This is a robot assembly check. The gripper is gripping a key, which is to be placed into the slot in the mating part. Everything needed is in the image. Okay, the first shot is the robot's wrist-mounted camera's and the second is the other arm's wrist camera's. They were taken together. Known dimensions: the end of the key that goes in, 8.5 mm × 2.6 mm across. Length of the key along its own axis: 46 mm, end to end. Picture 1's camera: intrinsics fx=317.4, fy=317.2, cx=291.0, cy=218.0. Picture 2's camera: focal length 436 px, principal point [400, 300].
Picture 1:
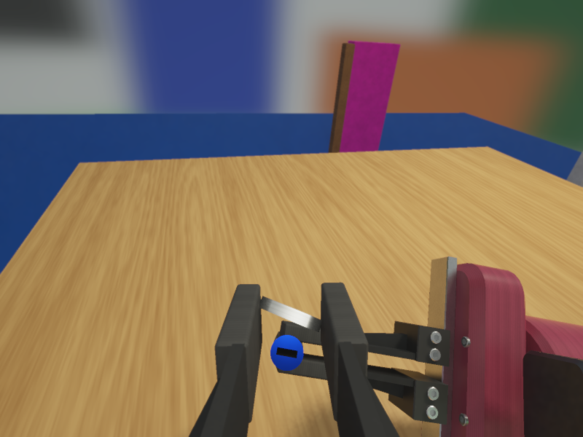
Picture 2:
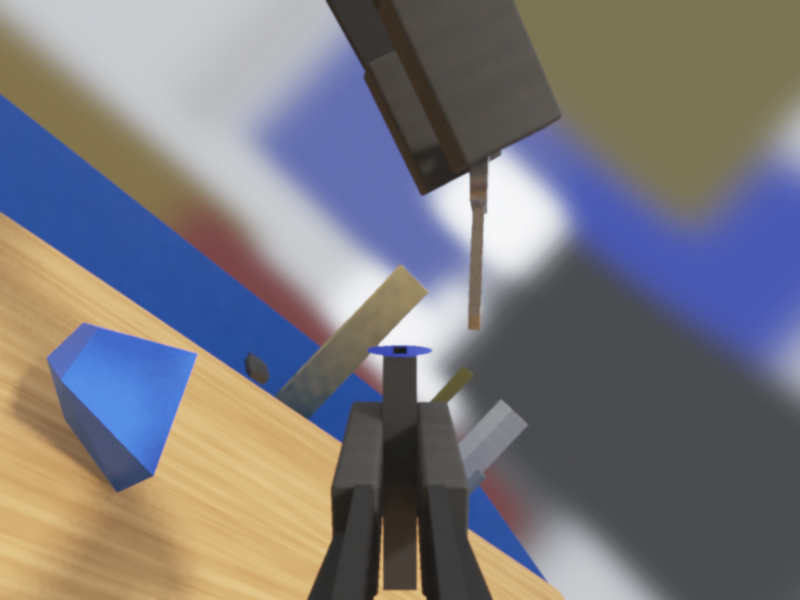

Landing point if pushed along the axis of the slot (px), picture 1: [296, 315]

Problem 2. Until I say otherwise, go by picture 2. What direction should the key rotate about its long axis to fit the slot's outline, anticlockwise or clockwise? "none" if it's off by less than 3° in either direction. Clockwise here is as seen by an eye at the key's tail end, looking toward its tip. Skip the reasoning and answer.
Anticlockwise

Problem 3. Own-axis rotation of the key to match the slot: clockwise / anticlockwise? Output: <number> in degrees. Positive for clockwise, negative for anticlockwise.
-12

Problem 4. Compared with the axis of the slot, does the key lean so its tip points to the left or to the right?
Left
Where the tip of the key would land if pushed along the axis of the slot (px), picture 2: [474, 351]
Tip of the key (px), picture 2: [474, 329]
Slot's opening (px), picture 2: [400, 350]
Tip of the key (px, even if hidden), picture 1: [297, 315]

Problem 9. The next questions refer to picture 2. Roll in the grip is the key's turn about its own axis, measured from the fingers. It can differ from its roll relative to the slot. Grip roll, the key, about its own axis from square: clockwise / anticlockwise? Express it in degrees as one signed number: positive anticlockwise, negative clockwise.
-23
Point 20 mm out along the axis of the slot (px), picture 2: [400, 259]

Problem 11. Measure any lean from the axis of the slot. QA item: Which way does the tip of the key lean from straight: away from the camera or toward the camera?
The tip leans 4° toward the camera.

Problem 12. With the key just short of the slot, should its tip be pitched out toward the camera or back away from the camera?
Back away from the camera
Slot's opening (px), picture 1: [286, 352]
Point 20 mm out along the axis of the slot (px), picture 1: [286, 360]
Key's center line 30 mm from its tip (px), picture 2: [479, 191]
